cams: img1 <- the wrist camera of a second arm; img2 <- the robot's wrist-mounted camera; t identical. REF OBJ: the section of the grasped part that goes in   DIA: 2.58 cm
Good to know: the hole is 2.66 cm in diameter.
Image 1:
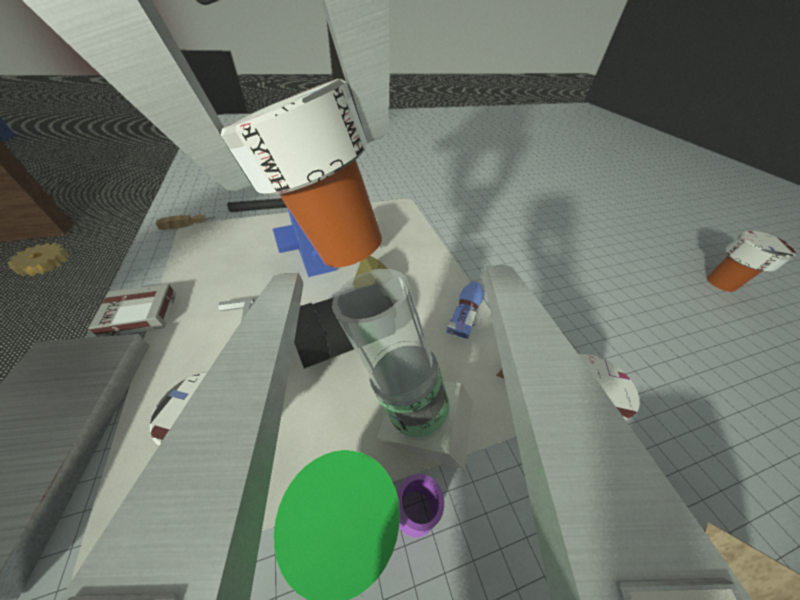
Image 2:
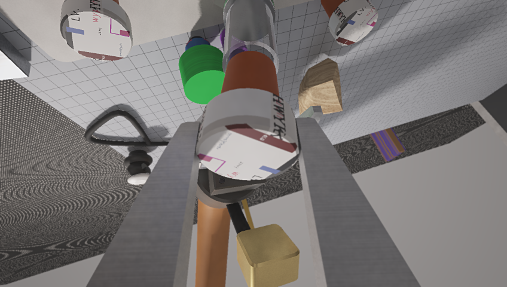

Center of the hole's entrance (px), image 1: (370,293)
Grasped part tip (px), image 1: (352,247)
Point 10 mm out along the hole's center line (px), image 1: (361,273)
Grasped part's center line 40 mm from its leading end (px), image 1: (295,131)
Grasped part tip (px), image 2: (251,73)
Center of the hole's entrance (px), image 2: (250,67)
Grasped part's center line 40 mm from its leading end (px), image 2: (248,142)
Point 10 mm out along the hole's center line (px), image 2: (251,79)
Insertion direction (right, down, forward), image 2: [-0.02, -0.82, 0.57]
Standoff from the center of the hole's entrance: 16.2 mm
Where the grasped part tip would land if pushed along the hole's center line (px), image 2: (250,52)
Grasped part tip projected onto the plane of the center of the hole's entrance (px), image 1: (366,281)

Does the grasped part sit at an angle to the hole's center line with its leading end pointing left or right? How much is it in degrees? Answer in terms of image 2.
Right, 3°

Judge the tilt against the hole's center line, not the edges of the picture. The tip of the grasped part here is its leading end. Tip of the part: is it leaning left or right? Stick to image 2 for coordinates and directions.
Right.

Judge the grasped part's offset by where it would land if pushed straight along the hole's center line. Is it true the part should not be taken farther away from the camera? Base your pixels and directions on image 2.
No

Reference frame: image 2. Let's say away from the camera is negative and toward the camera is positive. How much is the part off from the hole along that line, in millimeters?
+8.7 mm

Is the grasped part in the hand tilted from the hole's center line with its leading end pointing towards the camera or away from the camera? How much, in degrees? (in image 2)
0°

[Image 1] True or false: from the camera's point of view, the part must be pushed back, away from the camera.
False
